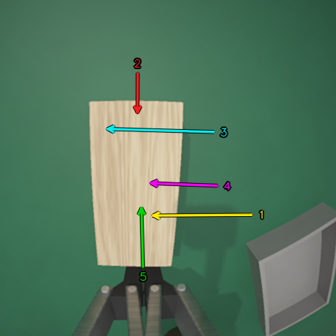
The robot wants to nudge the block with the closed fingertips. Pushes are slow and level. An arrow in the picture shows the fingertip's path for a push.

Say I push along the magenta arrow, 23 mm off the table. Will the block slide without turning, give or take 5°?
Yes
